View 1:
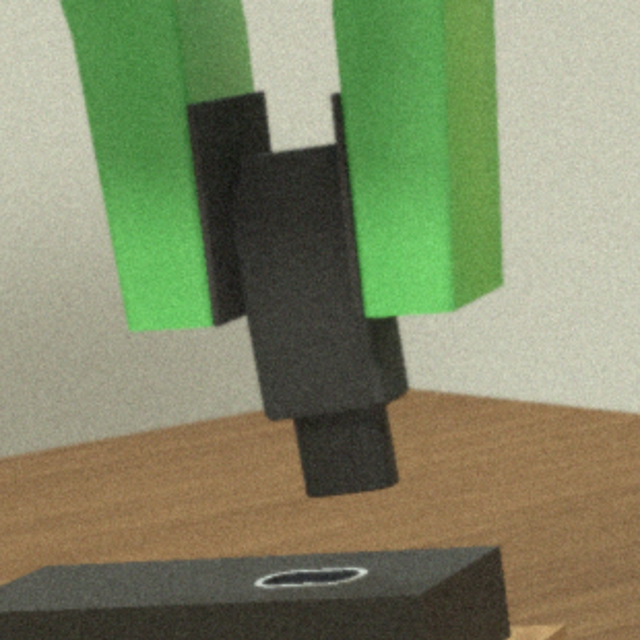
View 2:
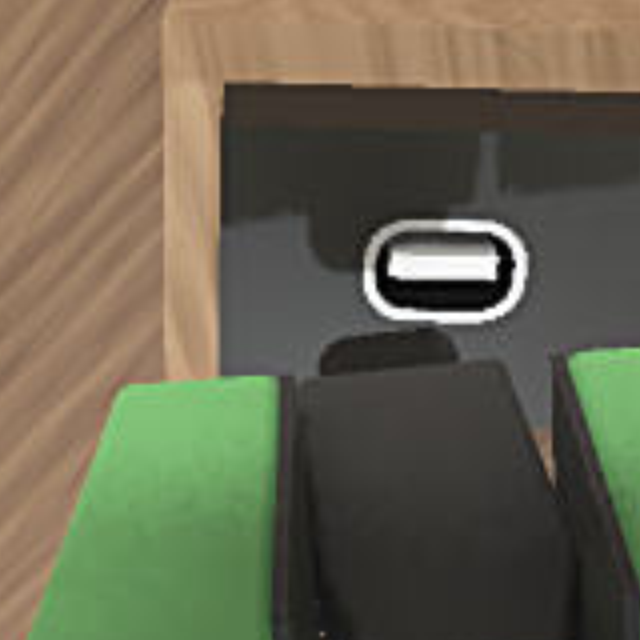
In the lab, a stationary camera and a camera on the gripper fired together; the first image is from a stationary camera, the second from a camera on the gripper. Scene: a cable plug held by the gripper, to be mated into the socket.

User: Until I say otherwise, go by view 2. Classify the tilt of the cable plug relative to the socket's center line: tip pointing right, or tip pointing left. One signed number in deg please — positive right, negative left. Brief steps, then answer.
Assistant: Tip at (388,369)
20 mm back along its center line: (427,529)
If it were straight, that would be at (410,529)
The difference has a component of 15.8 px right
At about 17.01 px/mm, that's 15.8 / 17.01 = 0.9 mm
Its back end leans asin(0.9 / 20) = 3° that way, so its tip points left
Answer: -3
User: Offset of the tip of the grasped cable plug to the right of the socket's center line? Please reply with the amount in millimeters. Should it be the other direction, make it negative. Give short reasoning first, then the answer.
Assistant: Tip at (388,369), socket at (444,271)
Gap along the axis ≈ 8.7 mm
Pushed straight in, it lands at (380,315)
Its miss has a component of 71.1 px left
Scale that way ≈ 13.27 px/mm
Offset = 71.1 / 13.27 = 5.4 mm
Answer: -5.4
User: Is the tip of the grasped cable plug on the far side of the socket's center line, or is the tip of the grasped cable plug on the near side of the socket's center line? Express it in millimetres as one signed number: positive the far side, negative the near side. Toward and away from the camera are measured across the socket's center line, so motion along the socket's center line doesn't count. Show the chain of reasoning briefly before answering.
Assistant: View 2: tip at (388,369), socket at (444,271)
View 1: tip at (353,489), socket at (311,577)
Let g be the gap along the axis, d the offset away from view 2's camera, and s the offset to the right in view 2
s ≈ -5.4 mm
In view 2 it looks 5.8 mm out along the axis: 0.42 g + 0.9 d + 0.05 s = 5.8
In view 1 it looks 8.8 mm out along the axis: 0.98 g + 0.18 d + 0.04 s = 8.8
Solving: g = 8.7 mm, d = 2.7 mm
Answer: 2.7
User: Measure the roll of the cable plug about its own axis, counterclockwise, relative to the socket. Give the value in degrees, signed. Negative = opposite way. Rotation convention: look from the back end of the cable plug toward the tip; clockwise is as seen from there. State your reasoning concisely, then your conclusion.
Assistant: Across its tip, its midline runs from (317,376) to (458,361)
Matched to the socket, that would run from (317,369) to (458,368)
So it's rolled about 7° counterclockwise
Answer: 7
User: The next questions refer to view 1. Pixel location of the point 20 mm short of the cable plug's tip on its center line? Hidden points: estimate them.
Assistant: (320,304)
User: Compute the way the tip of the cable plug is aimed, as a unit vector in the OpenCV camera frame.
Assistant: [0.14, 0.96, 0.24]
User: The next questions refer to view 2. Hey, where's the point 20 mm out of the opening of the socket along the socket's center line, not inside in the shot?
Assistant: (476,402)
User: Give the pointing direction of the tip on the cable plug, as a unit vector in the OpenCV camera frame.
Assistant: [-0.07, -0.42, 0.90]
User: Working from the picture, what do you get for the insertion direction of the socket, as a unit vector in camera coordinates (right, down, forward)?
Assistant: [-0.03, -0.42, 0.91]
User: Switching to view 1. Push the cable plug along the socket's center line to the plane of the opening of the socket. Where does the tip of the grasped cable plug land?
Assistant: (364,568)
